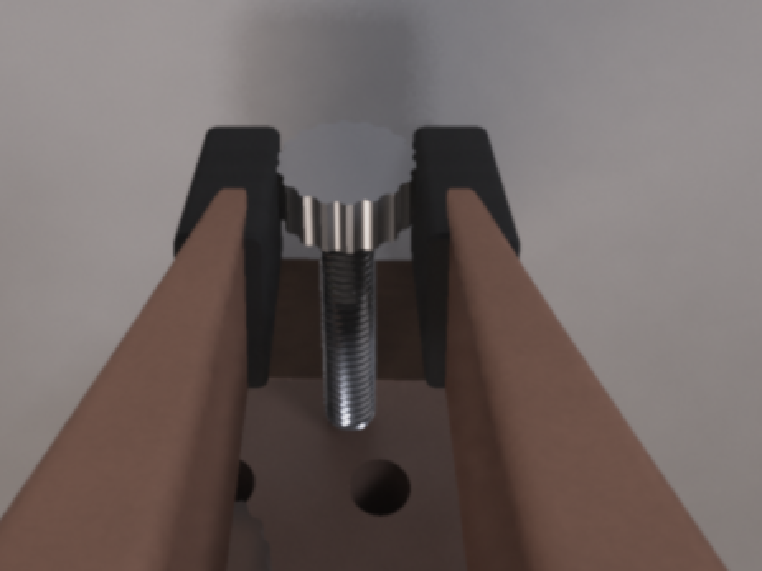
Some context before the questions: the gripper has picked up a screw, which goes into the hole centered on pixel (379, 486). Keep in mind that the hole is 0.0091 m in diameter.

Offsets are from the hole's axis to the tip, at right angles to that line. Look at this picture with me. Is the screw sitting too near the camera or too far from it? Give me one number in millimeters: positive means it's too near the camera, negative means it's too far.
-11 mm
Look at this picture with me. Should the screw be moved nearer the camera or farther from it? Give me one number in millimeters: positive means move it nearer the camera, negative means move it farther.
+11 mm
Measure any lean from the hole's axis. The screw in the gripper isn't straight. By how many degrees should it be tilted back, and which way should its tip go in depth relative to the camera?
5°, tip away from the camera
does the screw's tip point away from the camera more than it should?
no
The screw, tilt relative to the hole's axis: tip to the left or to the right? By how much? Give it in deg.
0 degrees
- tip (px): (350, 411)
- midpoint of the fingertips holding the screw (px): (346, 192)
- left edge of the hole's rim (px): (349, 486)
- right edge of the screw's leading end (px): (374, 411)
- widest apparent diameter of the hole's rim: 62 px
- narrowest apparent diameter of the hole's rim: 56 px
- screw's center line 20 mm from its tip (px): (348, 314)
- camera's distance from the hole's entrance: 17.5 cm
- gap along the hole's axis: 2 mm
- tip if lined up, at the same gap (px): (380, 479)
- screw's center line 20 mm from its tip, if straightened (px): (349, 323)
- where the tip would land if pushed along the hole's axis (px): (350, 418)
